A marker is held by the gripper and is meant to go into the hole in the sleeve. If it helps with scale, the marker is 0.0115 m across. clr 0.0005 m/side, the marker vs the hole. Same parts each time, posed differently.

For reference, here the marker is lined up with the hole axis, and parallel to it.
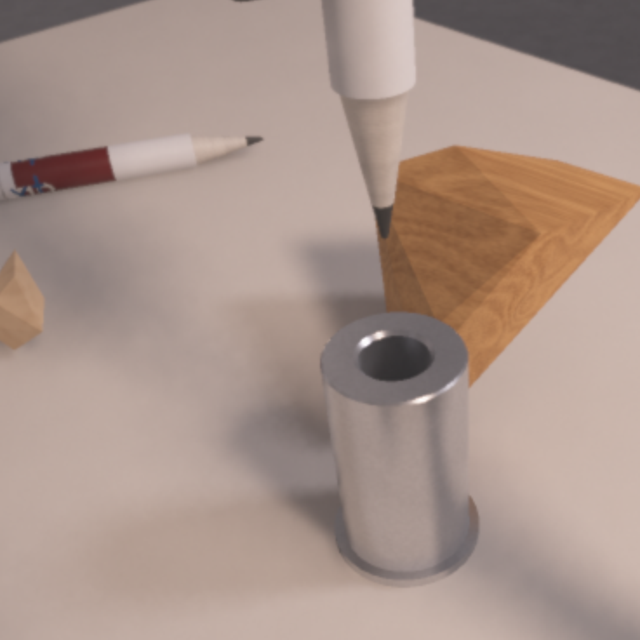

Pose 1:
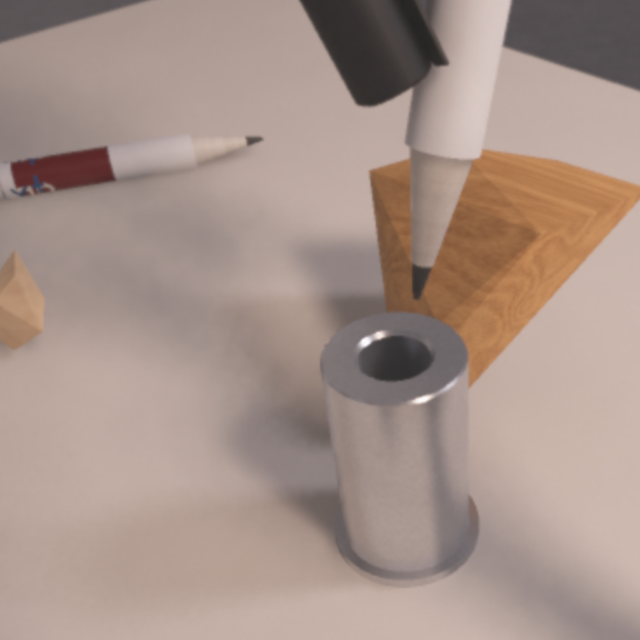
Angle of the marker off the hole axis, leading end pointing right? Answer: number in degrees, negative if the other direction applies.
-12

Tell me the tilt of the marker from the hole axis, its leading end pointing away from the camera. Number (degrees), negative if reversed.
-14

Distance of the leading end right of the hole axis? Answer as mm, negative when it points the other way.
4.3
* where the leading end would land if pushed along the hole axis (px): (419, 355)
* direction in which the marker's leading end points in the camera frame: [-0.17, 0.88, 0.45]
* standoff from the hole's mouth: 11.6 mm
